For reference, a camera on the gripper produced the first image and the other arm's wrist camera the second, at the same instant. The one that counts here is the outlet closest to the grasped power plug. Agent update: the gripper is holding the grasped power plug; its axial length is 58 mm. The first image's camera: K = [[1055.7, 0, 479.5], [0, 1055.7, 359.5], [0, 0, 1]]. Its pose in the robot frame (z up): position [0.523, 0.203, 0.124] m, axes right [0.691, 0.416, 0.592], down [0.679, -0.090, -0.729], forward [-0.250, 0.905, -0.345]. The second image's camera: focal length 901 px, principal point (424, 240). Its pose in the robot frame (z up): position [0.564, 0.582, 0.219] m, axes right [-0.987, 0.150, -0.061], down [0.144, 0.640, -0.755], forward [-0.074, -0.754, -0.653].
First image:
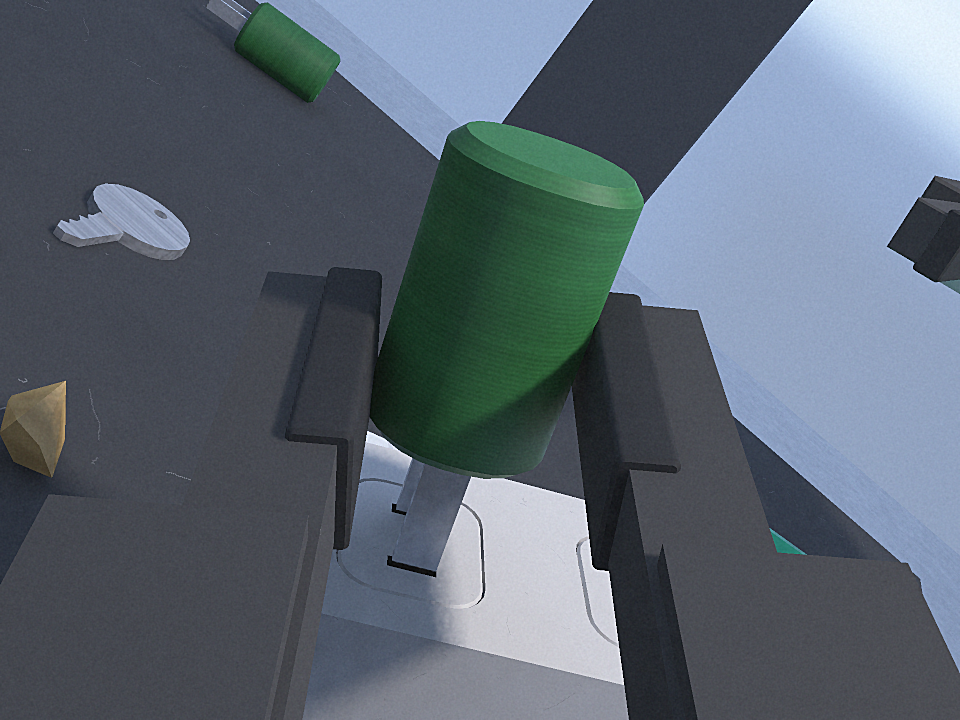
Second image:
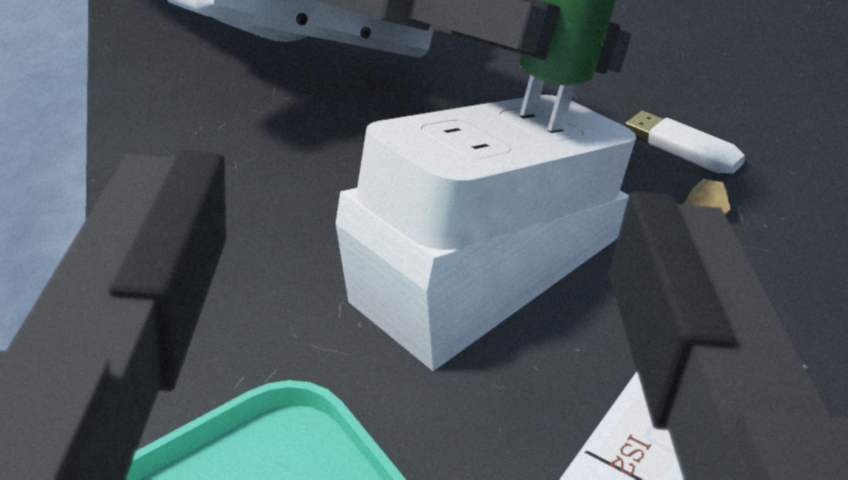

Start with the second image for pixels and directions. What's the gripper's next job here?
It's lined up and straight, so guide it straight in.
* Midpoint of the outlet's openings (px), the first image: (413, 538)
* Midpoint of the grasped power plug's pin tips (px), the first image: (414, 538)
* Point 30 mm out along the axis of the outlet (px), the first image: (478, 359)
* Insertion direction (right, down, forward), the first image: [-0.31, 0.85, 0.41]
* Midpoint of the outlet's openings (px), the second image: (541, 123)
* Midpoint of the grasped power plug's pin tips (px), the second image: (541, 122)
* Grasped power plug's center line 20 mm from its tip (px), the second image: (556, 66)
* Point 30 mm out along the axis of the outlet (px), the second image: (563, 37)
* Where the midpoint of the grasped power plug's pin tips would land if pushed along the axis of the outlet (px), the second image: (540, 123)
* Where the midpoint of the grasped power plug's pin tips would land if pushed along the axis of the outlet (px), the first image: (414, 540)
